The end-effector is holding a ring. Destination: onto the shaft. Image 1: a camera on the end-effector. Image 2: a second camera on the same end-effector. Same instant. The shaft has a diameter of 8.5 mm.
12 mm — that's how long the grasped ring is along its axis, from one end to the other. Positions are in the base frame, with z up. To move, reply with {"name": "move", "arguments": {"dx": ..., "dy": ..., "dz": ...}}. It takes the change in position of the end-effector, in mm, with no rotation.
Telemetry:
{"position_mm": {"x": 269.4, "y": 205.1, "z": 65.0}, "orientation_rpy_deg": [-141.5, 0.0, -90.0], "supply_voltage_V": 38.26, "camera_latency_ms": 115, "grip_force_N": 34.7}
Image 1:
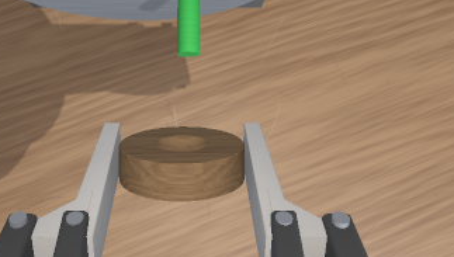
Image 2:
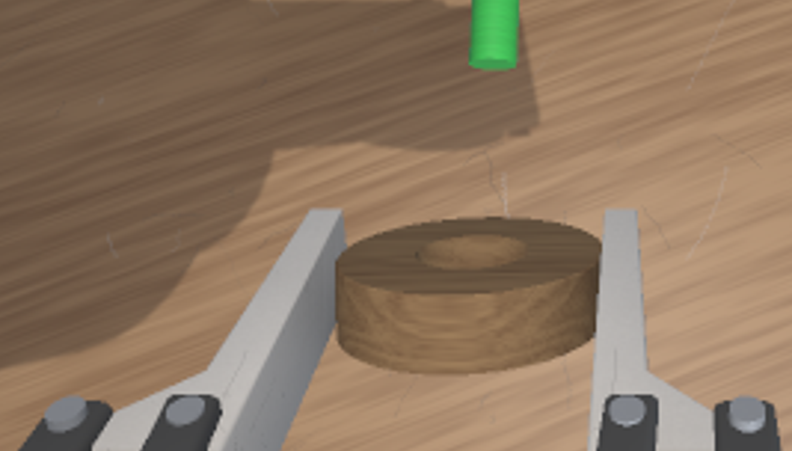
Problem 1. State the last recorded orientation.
[-141.5, 0.0, -90.0]
